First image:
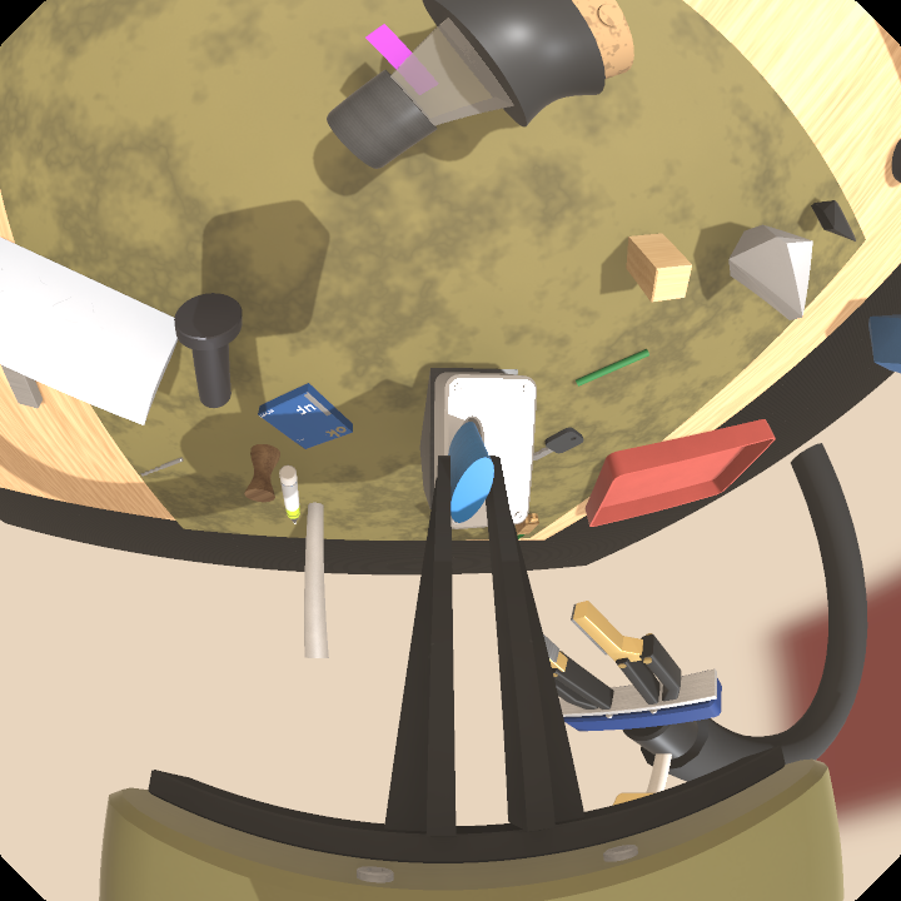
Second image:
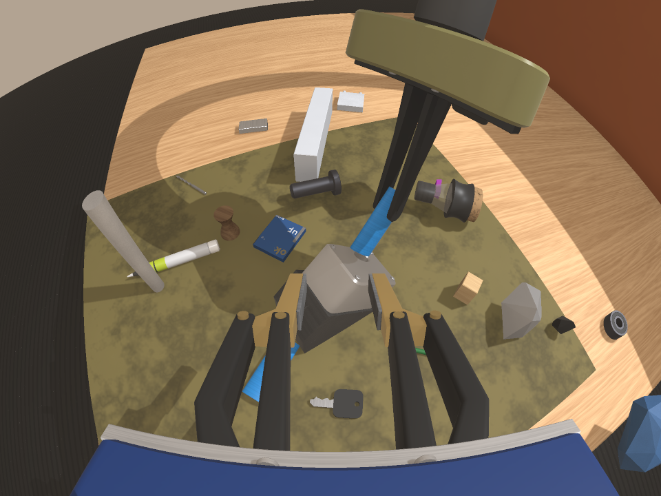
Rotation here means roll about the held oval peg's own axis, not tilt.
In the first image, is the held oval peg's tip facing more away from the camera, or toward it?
Away
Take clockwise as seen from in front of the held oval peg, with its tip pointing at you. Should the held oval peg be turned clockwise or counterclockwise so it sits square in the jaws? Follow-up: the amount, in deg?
Clockwise, 24 degrees
